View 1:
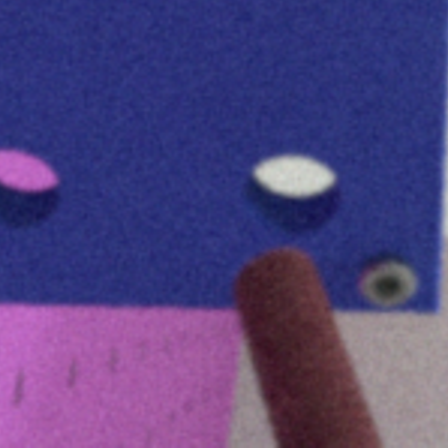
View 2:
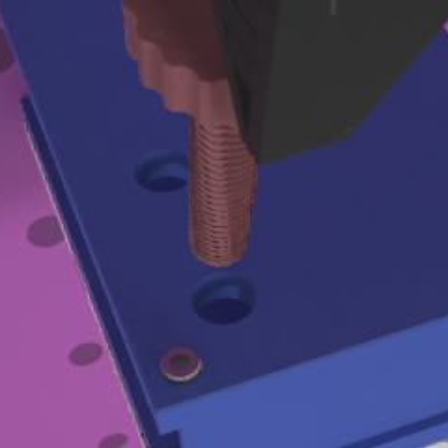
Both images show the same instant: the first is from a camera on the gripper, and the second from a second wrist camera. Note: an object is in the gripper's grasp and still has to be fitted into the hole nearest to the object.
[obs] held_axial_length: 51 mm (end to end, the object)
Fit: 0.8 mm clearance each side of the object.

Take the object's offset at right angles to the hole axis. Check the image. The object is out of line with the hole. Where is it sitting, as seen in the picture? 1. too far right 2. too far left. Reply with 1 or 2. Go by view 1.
2

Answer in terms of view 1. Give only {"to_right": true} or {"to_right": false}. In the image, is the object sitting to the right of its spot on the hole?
{"to_right": false}

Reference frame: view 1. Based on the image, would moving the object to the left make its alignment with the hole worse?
Yes

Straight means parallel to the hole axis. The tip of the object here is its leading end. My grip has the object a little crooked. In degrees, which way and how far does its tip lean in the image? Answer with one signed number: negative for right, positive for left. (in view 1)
19°
